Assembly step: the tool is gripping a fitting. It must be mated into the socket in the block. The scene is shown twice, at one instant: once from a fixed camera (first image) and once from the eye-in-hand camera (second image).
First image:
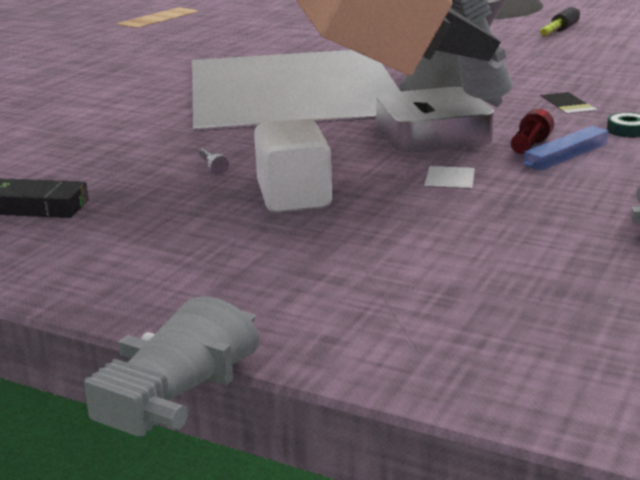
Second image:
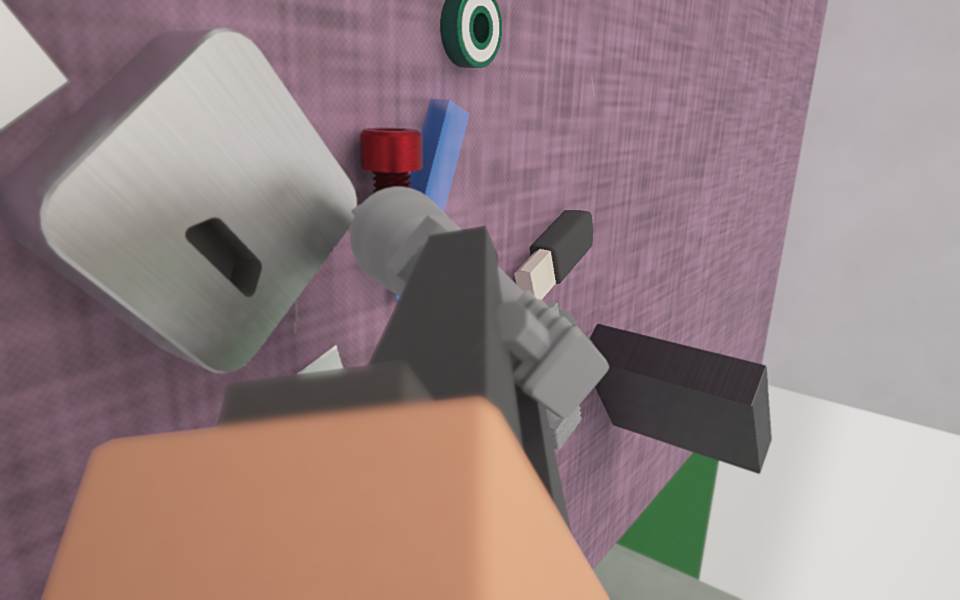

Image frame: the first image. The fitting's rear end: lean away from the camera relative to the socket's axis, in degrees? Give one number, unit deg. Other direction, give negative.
-14

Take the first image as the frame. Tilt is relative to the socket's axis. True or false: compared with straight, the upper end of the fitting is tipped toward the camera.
True

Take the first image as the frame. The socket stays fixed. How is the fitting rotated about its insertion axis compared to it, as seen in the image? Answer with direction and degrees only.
counterclockwise 13 degrees

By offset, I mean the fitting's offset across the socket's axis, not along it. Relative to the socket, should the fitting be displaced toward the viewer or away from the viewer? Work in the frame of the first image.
Away from the viewer

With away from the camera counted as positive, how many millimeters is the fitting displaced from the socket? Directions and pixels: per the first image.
-8.6 mm

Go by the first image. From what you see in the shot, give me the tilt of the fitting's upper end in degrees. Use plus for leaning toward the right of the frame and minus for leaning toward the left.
-16°
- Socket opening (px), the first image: (424, 107)
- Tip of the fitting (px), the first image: (491, 100)
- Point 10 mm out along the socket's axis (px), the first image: (424, 87)
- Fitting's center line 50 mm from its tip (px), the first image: (466, 8)
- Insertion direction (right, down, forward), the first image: [0.03, 0.91, 0.42]
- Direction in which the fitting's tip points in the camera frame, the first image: [0.33, 0.76, 0.56]
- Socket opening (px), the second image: (229, 254)
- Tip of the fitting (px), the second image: (379, 221)
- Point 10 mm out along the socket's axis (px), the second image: (262, 264)
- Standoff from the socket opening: 6.5 mm
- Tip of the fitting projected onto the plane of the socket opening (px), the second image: (358, 217)
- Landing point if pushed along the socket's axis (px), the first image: (490, 113)

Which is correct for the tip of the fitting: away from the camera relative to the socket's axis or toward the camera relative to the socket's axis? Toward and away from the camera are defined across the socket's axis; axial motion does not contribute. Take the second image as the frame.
Away

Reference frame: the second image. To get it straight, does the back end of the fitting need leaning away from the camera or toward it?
Away from the camera

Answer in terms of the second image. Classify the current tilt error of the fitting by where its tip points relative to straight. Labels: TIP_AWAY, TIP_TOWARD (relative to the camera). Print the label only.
TIP_AWAY

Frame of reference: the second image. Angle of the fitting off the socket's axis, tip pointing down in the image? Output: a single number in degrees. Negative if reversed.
-20

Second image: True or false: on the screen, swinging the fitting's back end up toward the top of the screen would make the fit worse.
False
